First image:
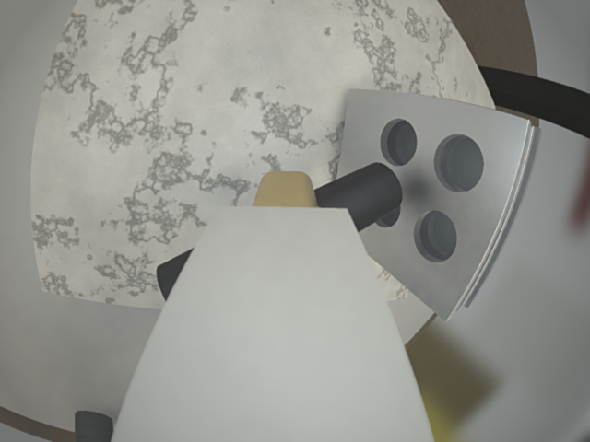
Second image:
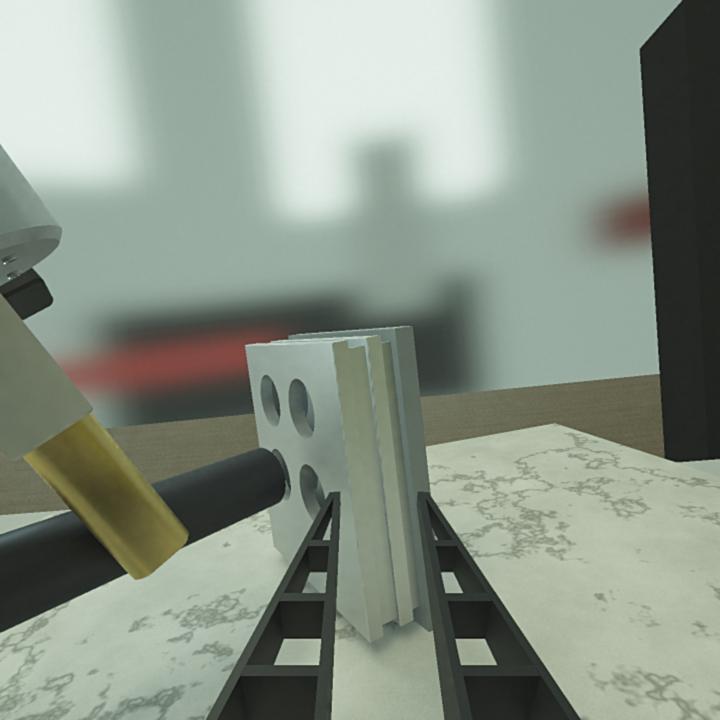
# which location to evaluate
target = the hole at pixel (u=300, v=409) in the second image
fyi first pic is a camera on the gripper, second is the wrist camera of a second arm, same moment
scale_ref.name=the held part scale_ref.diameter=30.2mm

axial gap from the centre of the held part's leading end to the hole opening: 16.6 mm
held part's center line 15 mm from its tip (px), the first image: (364, 196)
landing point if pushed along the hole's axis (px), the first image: (400, 185)
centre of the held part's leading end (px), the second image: (265, 476)
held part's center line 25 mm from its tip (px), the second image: (224, 492)
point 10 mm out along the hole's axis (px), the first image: (425, 240)
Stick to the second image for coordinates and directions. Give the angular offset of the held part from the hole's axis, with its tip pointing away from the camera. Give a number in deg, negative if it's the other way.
19
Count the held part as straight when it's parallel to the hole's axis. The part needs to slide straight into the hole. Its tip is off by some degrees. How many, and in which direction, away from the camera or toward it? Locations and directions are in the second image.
19 degrees, away from the camera.
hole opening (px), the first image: (434, 236)
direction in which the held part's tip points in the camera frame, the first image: [0.86, -0.43, 0.28]
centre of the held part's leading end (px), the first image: (383, 186)
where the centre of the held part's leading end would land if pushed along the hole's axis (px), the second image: (295, 467)
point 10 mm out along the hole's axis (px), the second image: (281, 413)
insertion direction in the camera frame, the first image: [0.89, -0.13, 0.44]
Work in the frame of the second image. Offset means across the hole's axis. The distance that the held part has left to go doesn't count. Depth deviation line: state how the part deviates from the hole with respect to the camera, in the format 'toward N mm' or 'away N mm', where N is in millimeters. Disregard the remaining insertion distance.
away 25.9 mm
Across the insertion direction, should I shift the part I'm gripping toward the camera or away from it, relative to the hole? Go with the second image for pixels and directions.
I should shift it toward the camera.
